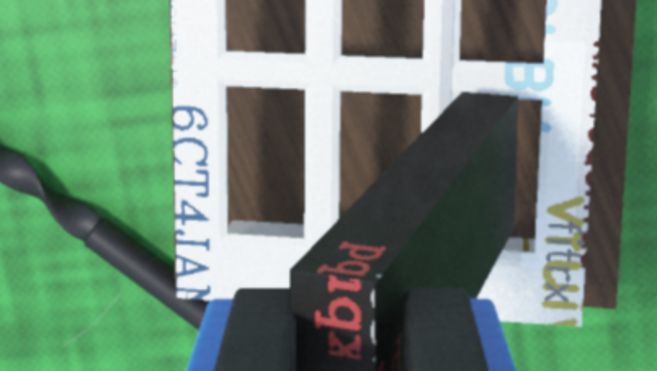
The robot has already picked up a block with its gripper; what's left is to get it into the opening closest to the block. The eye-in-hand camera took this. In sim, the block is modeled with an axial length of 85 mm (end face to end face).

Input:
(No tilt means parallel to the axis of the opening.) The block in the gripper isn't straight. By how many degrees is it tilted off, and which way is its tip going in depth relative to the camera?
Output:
2°, tip toward the camera

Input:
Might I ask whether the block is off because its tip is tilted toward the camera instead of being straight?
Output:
Yes

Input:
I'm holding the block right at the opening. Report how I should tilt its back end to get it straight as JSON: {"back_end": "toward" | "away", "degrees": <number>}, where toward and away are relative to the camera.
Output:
{"back_end": "toward", "degrees": 2}

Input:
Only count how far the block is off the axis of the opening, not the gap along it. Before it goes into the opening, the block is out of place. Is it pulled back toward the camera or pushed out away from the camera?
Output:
Pulled back

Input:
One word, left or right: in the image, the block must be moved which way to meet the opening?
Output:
right

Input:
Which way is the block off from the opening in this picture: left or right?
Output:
left

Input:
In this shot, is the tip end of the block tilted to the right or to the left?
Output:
It's tilted to the right.

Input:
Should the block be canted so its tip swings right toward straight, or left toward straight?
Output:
Left
